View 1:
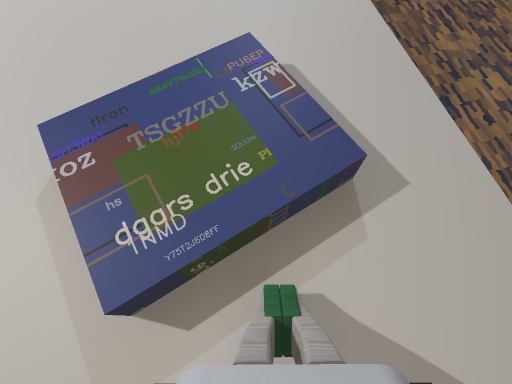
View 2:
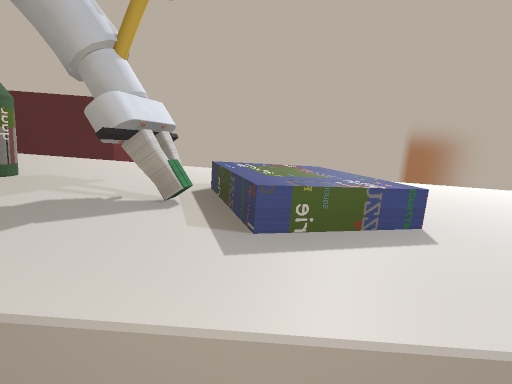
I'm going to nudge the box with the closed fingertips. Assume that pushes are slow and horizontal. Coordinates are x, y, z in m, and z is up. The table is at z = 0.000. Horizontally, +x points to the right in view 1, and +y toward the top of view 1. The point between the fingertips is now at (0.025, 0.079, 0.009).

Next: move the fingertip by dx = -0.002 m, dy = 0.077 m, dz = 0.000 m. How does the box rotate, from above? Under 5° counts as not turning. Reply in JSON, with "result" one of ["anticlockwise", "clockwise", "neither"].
{"result": "anticlockwise"}

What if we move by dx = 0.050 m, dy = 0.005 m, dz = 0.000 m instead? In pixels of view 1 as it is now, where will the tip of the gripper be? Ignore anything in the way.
(356, 294)

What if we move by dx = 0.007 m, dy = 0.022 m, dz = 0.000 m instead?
(289, 267)
